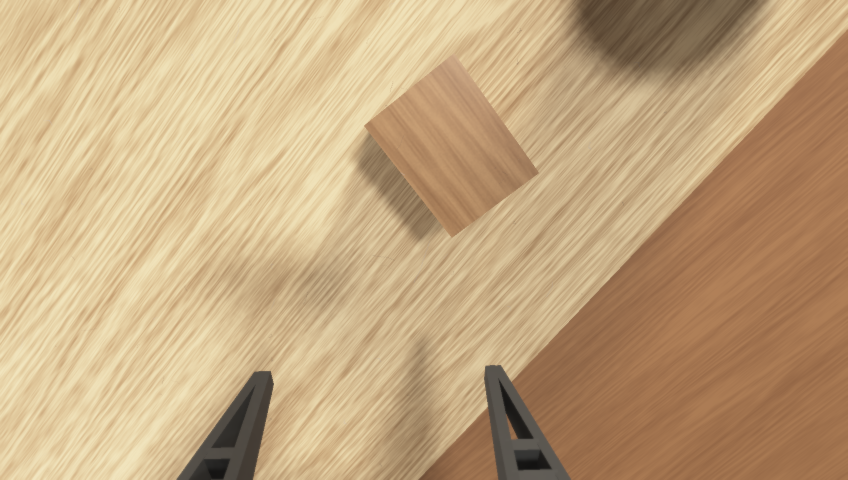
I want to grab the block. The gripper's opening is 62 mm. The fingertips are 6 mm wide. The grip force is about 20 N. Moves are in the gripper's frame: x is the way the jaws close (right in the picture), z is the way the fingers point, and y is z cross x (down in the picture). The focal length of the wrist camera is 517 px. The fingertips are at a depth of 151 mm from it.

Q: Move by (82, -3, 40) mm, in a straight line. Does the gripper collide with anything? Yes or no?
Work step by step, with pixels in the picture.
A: Path of the gripper's tip: (379, 374) to (611, 274)
Height above the table: 78 mm to 41 mm
Nothing is in the way.
Answer: No

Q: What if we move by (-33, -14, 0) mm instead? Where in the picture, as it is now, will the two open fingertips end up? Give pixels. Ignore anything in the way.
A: (141, 347) and (367, 342)

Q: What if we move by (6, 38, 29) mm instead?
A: (320, 384) and (483, 380)
